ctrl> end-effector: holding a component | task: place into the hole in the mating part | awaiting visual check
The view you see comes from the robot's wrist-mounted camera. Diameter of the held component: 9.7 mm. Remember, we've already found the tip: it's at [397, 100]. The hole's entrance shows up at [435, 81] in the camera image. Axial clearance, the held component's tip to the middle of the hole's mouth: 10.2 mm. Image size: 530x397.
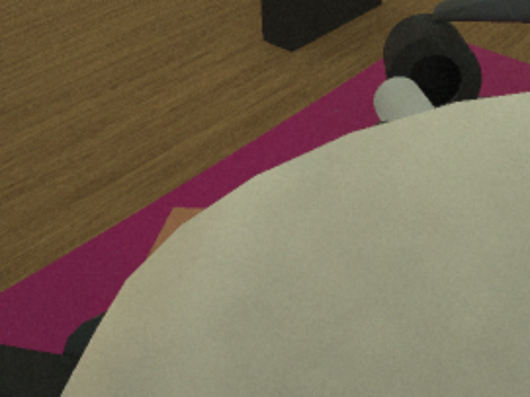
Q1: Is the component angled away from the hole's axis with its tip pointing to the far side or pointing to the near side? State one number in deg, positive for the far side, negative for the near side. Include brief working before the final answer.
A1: If it were straight, the component would be seen about 20° from end-on
It's seen about 24° from end-on
Its tail end leans 24 - 20 = 4° to the far side, so its tip points to the near side
So: -4

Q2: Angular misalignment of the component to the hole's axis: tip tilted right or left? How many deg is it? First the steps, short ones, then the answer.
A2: Tip at [397, 100]
10 mm back along its center line: [409, 118]
If it were straight, that would be at [401, 118]
The difference has a component of 7.6 px right
At about 5.45 px/mm, that's 7.6 / 5.45 = 1.4 mm
Its tail end leans asin(1.4 / 10) = 8° that way, so its tip points left
So: 8° left

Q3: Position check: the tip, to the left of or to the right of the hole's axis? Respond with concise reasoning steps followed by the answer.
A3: Tip at [397, 100], hole at [435, 81]
Gap along the axis ≈ 10.2 mm
Pushed straight in, it lands at [394, 84]
Its miss has a component of 39.7 px left
Scale that way ≈ 4.67 px/mm
Offset = 39.7 / 4.67 = 8.5 mm
So: left

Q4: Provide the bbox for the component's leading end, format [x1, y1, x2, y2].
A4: [373, 77, 421, 122]

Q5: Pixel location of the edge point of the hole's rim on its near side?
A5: [428, 57]

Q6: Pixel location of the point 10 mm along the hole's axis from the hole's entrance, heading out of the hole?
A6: [441, 97]
